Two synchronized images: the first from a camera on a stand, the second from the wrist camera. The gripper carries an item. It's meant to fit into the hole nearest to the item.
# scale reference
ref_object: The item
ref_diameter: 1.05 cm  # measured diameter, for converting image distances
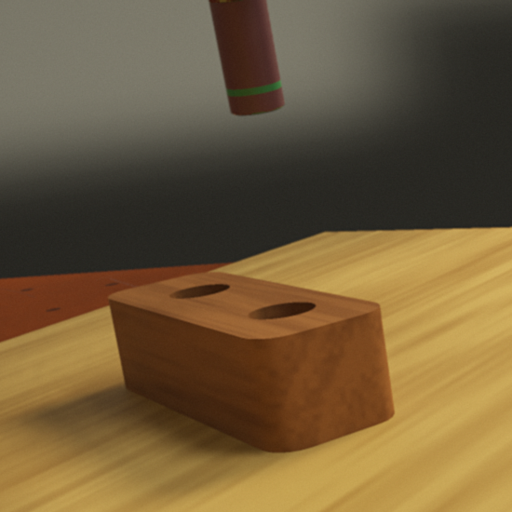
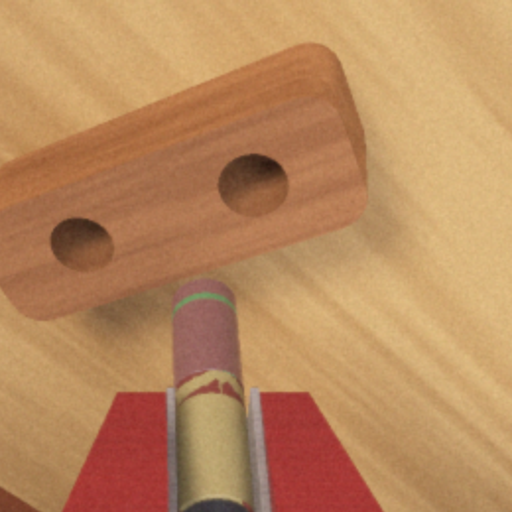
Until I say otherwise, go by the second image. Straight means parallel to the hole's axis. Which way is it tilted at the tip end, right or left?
left

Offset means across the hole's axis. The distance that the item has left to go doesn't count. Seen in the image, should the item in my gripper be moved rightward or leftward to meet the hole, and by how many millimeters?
Rightward, 5.9 mm

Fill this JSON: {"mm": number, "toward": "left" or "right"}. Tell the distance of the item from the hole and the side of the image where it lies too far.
{"mm": 5.9, "toward": "left"}

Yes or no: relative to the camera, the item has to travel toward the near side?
No

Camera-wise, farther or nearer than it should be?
Nearer
